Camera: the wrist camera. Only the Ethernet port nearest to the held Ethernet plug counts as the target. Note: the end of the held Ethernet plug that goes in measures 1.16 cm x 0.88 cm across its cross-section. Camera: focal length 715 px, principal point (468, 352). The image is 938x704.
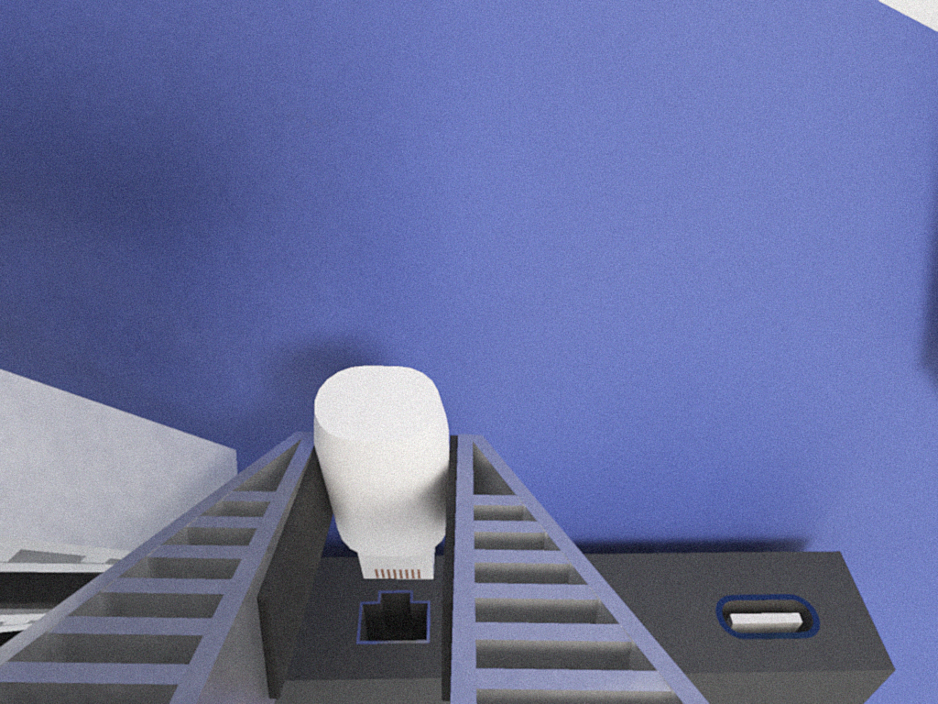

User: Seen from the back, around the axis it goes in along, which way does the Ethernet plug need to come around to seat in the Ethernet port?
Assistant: Counterclockwise
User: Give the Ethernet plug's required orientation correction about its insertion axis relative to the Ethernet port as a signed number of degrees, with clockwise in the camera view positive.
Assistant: -2°
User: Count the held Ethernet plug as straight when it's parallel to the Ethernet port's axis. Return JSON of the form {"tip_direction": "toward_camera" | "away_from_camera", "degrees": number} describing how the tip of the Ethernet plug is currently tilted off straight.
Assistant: {"tip_direction": "away_from_camera", "degrees": 7}
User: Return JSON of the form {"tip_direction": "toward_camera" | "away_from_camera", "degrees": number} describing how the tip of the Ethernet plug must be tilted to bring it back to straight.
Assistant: {"tip_direction": "toward_camera", "degrees": 7}
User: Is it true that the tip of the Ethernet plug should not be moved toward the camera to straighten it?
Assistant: No
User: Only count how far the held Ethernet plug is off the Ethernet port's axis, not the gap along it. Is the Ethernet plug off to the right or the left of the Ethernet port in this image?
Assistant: The right
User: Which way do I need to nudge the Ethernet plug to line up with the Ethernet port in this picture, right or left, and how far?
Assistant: Left, 2.1 mm
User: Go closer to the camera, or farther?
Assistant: Closer.
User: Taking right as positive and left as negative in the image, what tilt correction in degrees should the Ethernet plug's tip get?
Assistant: -2°
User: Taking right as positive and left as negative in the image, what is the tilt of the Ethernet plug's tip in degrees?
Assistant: 2°
